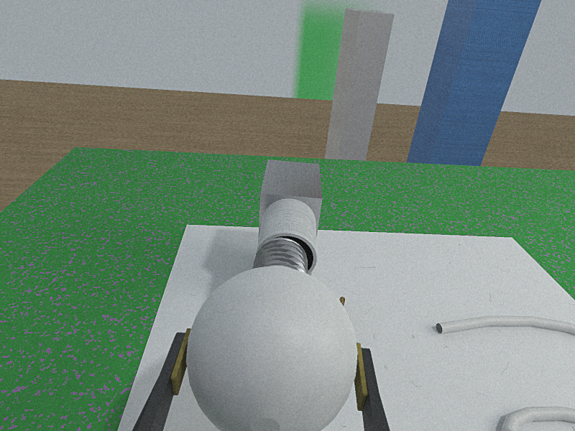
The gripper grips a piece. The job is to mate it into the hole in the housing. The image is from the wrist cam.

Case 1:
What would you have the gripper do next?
Tilt the piece's rear end 6° away from the camera, pivoting on its leading end. Shift the piece 2.6 mm right. Then guide it straight in.
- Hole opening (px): [286, 258]
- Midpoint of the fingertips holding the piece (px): [273, 343]
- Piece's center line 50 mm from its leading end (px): [274, 331]
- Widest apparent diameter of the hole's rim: 54 px
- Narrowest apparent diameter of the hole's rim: 43 px
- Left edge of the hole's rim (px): [259, 256]
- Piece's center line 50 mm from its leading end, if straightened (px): [274, 340]
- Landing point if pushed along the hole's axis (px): [281, 257]
